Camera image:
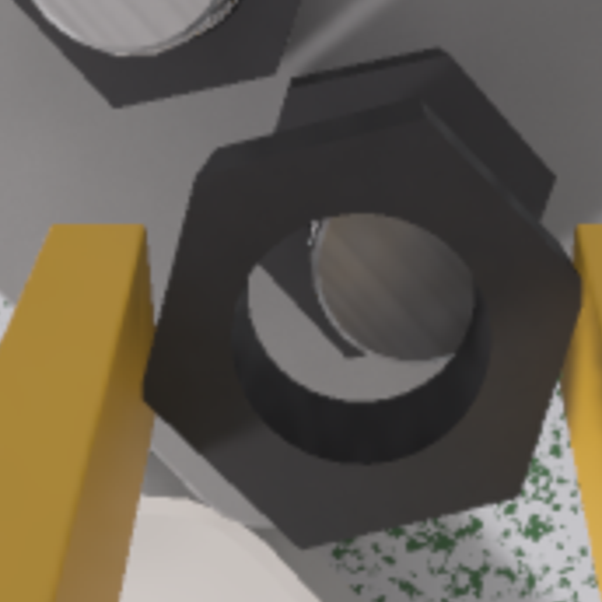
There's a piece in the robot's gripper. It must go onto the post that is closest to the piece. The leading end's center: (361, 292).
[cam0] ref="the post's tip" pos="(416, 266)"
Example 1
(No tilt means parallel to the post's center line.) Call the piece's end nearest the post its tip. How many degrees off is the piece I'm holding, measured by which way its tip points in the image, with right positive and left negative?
2°

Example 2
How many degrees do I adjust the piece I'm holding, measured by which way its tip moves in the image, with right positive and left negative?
-2°

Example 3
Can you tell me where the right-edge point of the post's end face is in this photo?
(513, 266)

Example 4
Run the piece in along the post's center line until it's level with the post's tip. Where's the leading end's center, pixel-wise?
(360, 285)

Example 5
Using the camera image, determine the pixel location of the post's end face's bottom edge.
(415, 361)

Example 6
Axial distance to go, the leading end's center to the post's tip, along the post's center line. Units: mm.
Unclear from nearly end-on: about 0 to 6 mm. A look from the side would settle it.

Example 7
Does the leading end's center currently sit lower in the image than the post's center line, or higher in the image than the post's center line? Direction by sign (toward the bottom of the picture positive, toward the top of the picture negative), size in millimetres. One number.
2

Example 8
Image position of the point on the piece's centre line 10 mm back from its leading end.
(361, 319)

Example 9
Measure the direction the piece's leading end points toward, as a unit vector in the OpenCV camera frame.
[0.00, -0.23, 0.97]

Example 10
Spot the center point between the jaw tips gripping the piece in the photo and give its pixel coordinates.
(360, 311)
